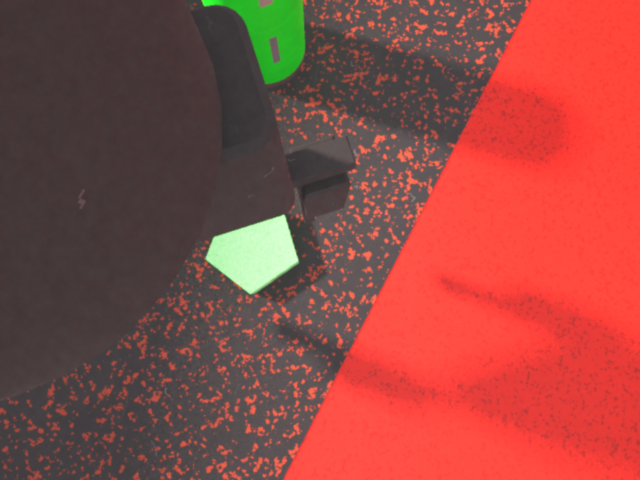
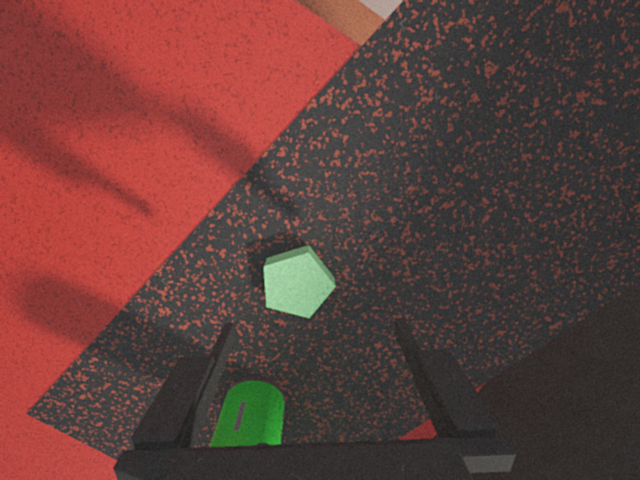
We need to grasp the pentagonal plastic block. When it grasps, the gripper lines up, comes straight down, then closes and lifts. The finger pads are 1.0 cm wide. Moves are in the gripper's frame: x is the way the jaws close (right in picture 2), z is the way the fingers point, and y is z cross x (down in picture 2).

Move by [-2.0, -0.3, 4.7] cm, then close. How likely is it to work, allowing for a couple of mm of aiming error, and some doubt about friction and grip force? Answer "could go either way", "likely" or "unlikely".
could go either way

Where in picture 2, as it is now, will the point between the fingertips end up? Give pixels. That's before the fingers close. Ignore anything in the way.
[286, 283]

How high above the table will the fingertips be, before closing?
1.5 cm
